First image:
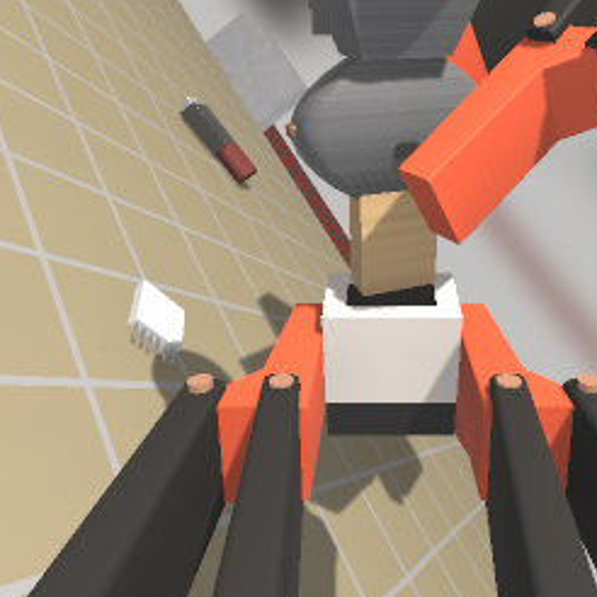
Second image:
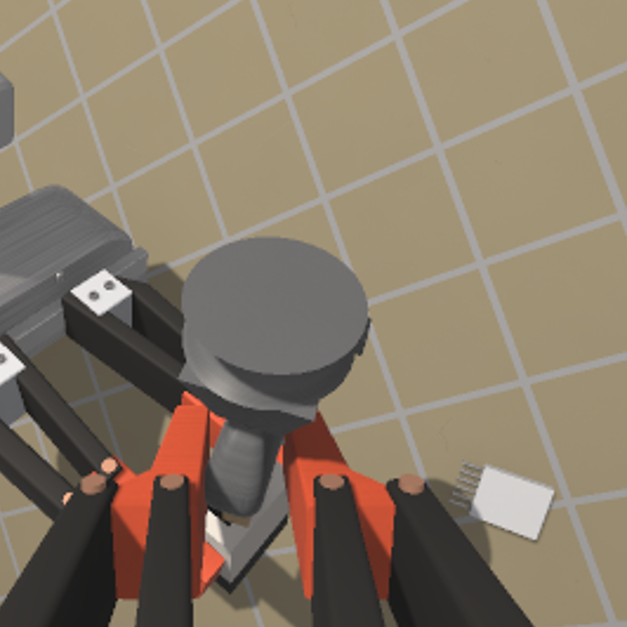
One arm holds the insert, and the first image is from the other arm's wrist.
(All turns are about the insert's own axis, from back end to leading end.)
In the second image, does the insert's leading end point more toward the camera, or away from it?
away
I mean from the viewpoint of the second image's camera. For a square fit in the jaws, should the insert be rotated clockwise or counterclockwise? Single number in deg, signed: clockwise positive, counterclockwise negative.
-18.5
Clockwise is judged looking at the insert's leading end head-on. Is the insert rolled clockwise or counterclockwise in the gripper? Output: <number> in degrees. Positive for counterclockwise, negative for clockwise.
18.5
